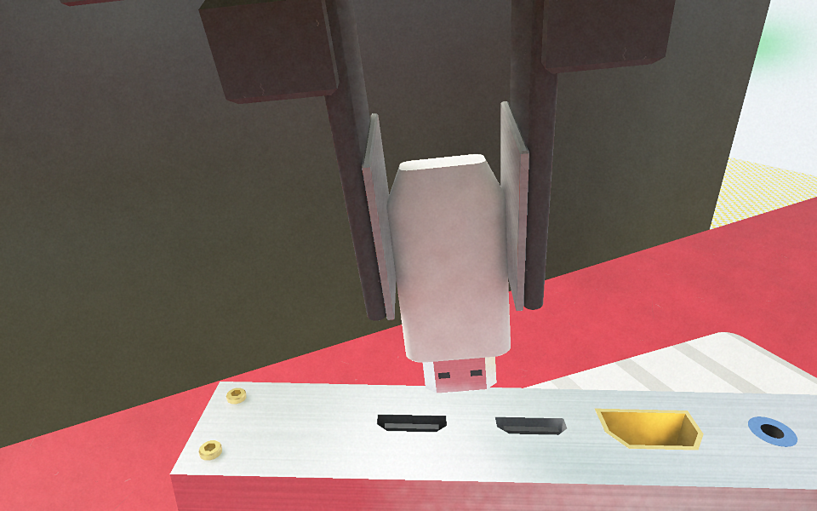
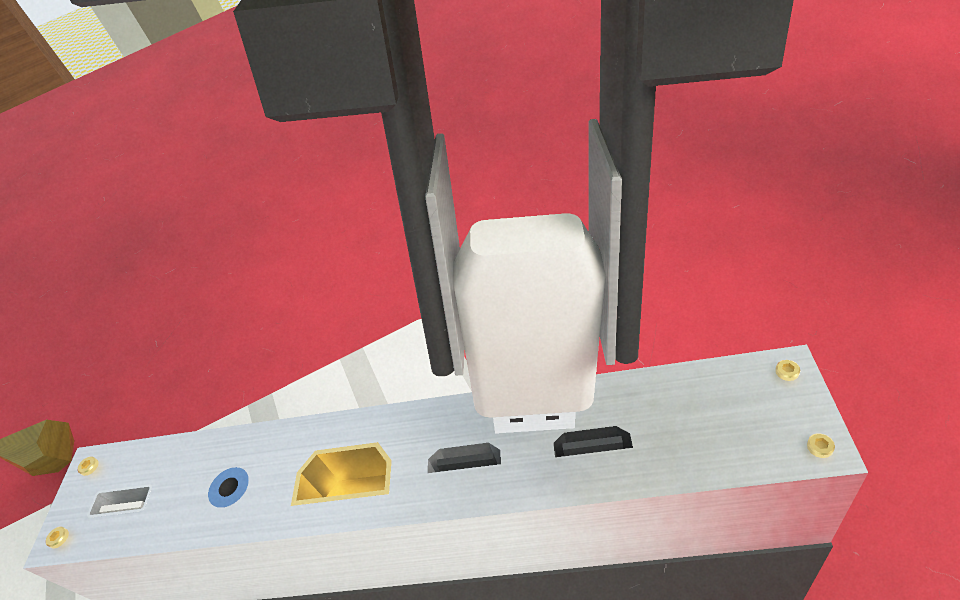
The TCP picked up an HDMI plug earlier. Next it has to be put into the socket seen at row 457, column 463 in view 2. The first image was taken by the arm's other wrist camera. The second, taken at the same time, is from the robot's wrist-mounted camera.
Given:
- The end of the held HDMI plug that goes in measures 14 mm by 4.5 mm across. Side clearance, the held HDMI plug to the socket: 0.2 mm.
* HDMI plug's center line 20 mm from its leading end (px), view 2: x=531, y=353
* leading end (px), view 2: x=533, y=420
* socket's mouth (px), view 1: x=531, y=425

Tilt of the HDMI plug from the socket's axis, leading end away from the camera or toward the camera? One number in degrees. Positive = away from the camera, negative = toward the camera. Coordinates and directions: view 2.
3

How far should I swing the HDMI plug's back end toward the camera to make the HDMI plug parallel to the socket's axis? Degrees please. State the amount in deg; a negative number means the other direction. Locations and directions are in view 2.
-3
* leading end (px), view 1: x=460, y=385
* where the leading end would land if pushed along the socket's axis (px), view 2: x=541, y=447
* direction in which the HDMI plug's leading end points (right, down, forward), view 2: [0.08, 0.66, 0.75]
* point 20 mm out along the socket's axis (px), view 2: x=437, y=401
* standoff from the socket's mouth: 1.0 cm
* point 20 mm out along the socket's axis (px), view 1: x=543, y=344

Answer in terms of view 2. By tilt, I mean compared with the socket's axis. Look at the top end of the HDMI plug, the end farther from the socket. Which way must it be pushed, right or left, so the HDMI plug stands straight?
Left

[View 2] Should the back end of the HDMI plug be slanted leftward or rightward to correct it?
It should be slanted leftward.
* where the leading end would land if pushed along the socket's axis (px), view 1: x=458, y=424
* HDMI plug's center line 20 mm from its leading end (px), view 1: x=453, y=296

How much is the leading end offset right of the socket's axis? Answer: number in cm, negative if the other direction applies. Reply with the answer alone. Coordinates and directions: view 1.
-1.5
